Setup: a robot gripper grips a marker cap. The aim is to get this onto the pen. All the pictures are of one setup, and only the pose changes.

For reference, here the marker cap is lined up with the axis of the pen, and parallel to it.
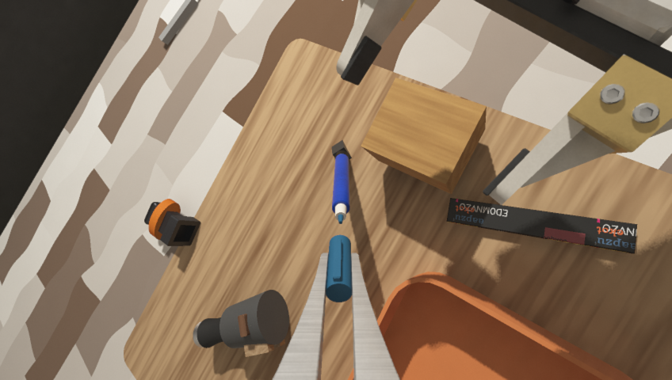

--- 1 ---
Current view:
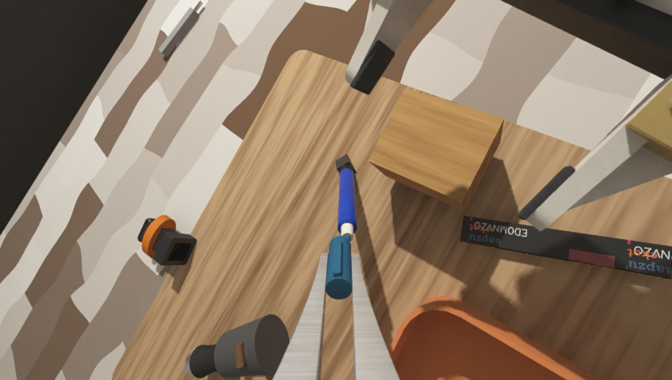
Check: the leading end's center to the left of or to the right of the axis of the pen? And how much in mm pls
left, 4 mm
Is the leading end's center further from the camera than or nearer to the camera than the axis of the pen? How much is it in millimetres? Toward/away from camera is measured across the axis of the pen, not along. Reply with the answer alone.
0 mm
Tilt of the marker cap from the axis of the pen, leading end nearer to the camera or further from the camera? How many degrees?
further, 3 degrees
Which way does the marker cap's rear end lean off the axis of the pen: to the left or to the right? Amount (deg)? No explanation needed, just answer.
0 degrees
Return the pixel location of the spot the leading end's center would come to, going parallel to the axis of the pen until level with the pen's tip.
(340, 244)
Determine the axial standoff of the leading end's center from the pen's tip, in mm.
0 mm

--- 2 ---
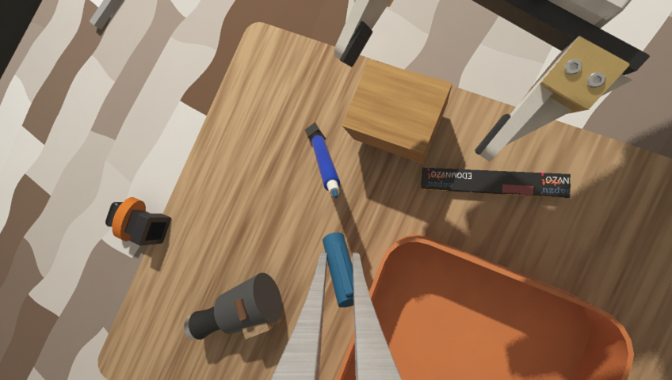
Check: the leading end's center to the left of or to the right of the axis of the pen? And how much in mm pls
left, 8 mm
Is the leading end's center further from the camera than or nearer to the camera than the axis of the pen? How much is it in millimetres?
nearer, 2 mm
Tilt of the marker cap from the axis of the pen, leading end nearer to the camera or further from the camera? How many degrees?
nearer, 21 degrees
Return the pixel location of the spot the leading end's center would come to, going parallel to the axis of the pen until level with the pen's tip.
(322, 197)
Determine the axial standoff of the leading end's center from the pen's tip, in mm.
37 mm

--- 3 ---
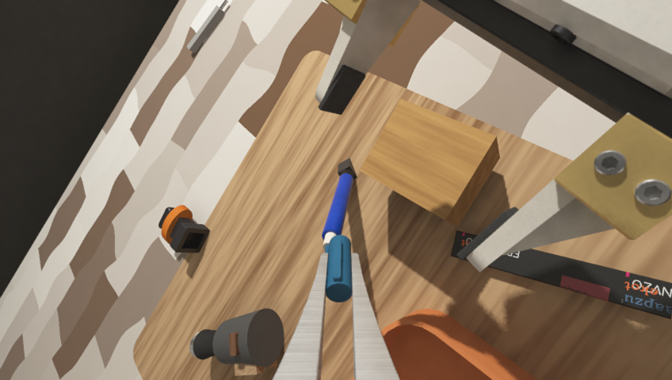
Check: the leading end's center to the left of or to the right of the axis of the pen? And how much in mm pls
right, 5 mm
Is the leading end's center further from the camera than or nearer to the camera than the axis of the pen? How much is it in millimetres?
nearer, 10 mm
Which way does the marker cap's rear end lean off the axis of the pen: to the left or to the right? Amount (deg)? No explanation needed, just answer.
right, 7 degrees
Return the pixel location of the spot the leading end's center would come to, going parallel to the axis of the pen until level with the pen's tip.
(340, 242)
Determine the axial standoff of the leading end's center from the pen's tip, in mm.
1 mm

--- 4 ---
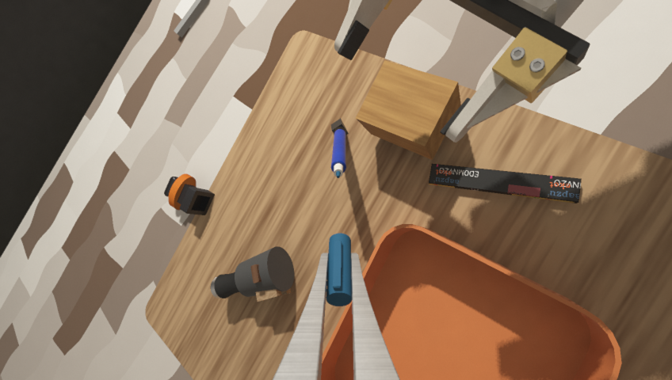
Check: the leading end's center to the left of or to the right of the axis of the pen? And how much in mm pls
right, 2 mm
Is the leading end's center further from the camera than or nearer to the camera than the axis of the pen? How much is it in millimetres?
further, 3 mm
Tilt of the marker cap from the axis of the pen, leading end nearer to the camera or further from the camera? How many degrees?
nearer, 11 degrees
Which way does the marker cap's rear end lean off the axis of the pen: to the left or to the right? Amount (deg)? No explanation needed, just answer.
right, 1 degree
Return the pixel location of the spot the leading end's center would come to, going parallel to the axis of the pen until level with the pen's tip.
(341, 181)
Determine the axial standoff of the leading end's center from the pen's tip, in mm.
63 mm

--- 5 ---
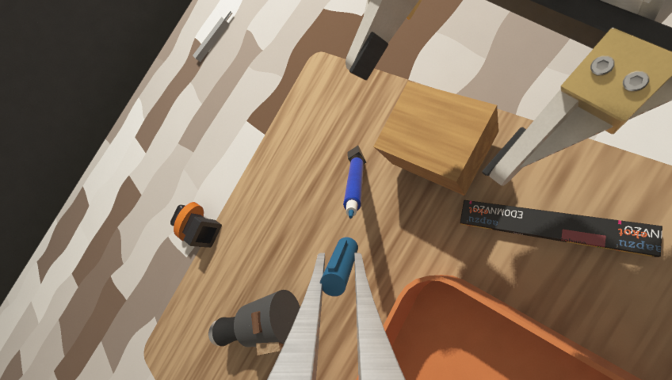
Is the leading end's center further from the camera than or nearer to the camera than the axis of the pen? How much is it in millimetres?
further, 4 mm
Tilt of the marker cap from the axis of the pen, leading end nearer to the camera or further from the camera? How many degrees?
further, 5 degrees
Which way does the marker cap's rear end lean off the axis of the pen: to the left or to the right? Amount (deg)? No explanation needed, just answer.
left, 8 degrees
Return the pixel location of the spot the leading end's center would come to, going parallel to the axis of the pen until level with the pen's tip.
(350, 222)
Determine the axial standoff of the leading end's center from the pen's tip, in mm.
23 mm

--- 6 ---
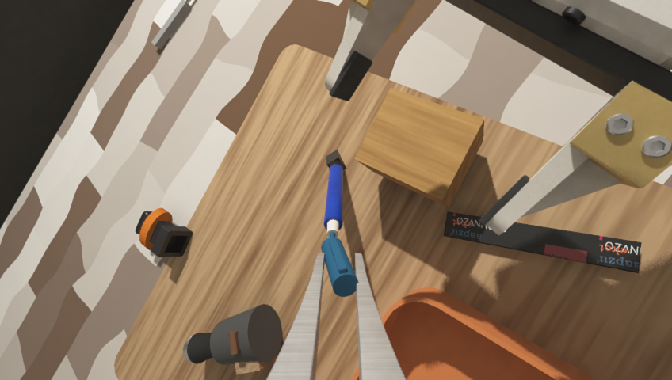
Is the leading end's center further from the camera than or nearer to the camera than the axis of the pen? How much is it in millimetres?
nearer, 3 mm
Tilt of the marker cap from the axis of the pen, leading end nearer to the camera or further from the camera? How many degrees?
further, 10 degrees
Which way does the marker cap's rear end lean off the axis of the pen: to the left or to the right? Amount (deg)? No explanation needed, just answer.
right, 12 degrees
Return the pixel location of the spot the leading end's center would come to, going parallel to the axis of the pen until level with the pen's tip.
(332, 236)
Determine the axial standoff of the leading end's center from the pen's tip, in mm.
8 mm

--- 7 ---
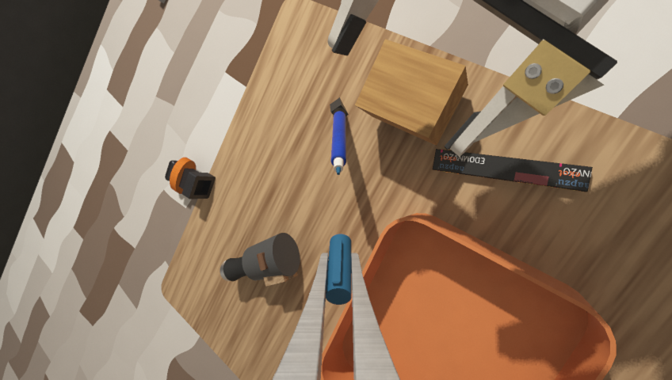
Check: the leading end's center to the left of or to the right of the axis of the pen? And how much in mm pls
right, 2 mm
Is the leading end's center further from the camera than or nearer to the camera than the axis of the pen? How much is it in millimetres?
0 mm
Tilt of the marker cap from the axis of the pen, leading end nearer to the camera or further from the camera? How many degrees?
further, 3 degrees
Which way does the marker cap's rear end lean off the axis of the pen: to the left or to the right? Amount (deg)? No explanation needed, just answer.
left, 1 degree
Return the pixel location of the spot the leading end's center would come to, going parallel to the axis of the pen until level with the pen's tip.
(341, 173)
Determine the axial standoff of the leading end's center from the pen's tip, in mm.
59 mm
